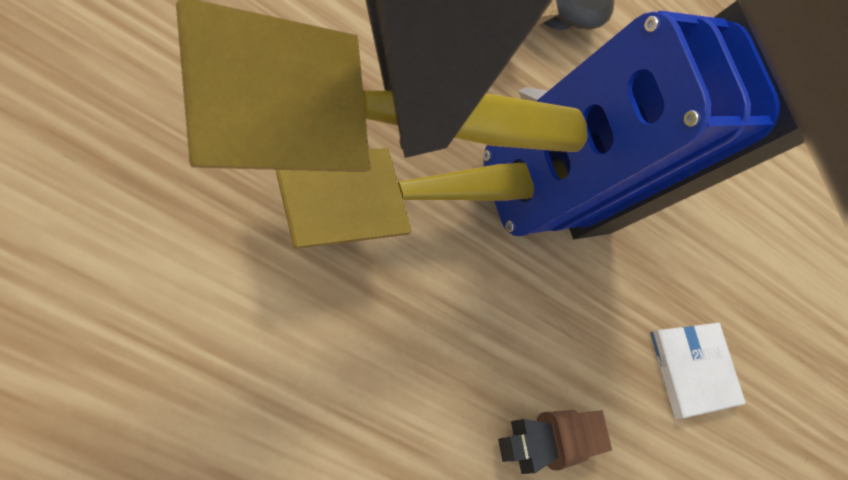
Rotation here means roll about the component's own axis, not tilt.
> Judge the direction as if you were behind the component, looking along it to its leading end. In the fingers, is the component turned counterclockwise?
No
